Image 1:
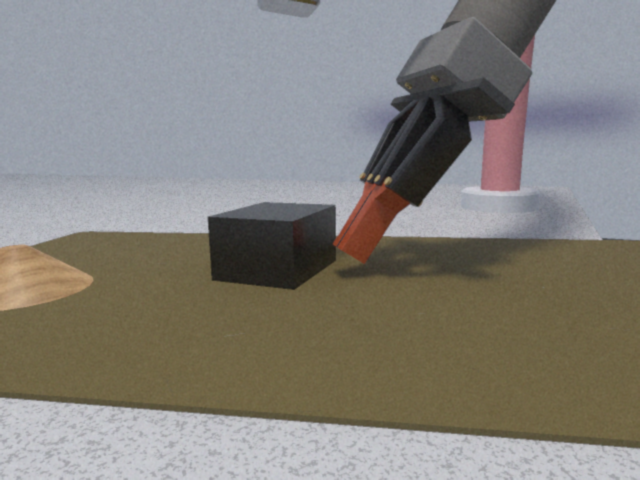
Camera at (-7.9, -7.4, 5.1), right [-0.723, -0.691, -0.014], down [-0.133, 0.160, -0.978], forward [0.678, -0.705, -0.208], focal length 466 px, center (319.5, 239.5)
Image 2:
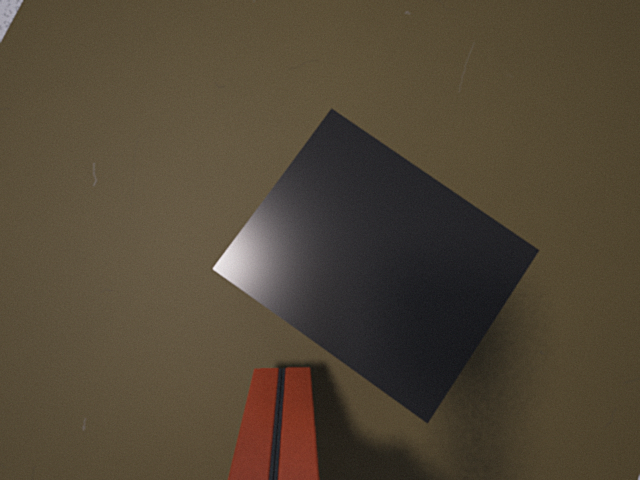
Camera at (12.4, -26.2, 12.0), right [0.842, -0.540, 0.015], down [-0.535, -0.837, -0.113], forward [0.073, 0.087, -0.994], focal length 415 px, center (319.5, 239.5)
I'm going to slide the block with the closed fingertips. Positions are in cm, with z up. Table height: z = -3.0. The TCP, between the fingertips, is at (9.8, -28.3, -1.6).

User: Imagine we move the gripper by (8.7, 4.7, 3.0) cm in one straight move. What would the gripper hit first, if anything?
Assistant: The block
